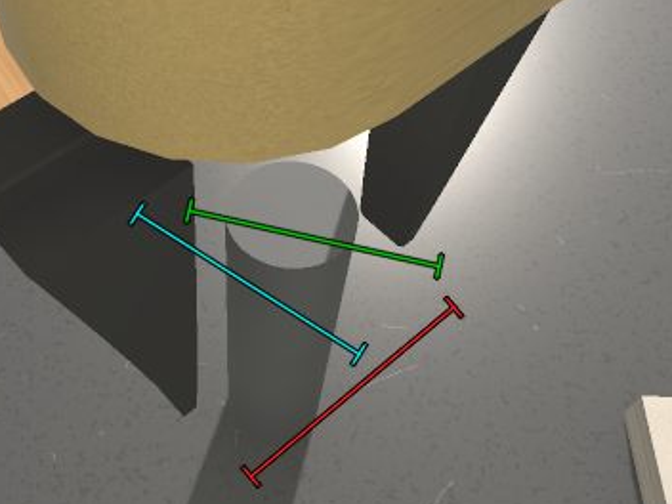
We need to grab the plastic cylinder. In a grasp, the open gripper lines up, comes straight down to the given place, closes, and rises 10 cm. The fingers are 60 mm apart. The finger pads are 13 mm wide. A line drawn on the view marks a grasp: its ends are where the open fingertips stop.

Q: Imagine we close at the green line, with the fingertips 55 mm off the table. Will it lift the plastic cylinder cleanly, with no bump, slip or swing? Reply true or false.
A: false
